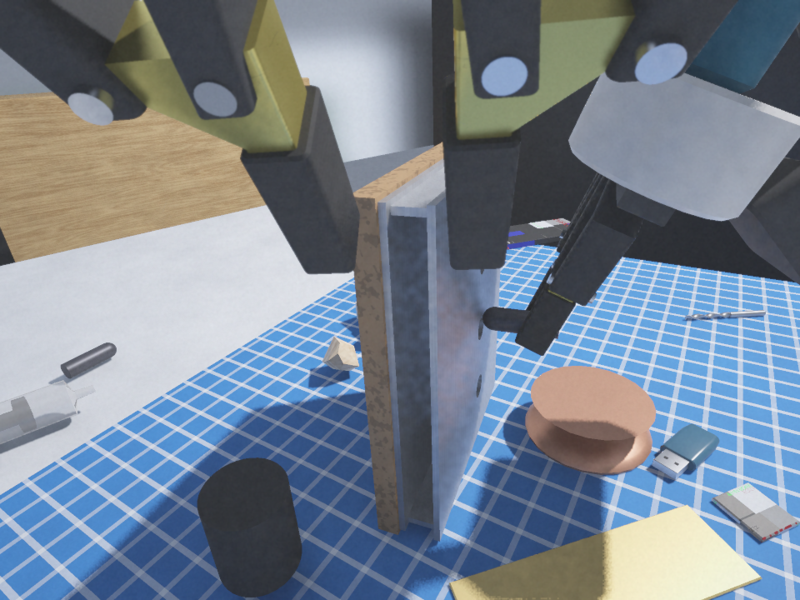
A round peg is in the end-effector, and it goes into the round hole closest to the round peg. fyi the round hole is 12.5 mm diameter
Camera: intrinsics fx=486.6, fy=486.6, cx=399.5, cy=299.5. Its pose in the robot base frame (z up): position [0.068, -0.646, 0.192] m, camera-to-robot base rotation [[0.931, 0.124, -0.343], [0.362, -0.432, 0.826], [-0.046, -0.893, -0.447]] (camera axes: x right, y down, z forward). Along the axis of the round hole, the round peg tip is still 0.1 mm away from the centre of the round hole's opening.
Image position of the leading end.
(482, 317)
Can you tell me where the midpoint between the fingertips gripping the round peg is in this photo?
(533, 333)
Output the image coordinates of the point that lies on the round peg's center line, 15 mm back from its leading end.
(513, 320)
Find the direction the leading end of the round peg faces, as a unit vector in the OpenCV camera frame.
[-0.93, -0.11, 0.34]
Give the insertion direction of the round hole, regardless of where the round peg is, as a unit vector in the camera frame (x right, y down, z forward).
[-0.93, -0.12, 0.34]
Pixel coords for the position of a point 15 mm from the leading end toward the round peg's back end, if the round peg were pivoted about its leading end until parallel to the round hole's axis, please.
(513, 321)
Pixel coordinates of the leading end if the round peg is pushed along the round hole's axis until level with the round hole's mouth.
(482, 317)
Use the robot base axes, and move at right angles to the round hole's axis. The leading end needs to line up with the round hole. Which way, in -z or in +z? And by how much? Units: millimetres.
-z, 4 mm
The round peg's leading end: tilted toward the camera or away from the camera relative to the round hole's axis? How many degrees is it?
Toward, 0.1 degrees
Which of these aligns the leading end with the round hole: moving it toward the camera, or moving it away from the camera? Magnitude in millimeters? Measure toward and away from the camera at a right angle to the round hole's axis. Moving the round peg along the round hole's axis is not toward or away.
Can't tell exactly from this view: somewhere between 8 mm toward and 4 mm away. A closer look or another angle would help.
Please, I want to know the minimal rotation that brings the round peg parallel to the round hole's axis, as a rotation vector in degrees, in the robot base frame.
[0, 0, 0]
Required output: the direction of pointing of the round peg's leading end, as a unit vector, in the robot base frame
[-1.00, -0.01, -0.01]
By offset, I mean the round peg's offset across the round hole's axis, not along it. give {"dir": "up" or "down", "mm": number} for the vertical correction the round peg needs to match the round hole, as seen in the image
{"dir": "down", "mm": 5}
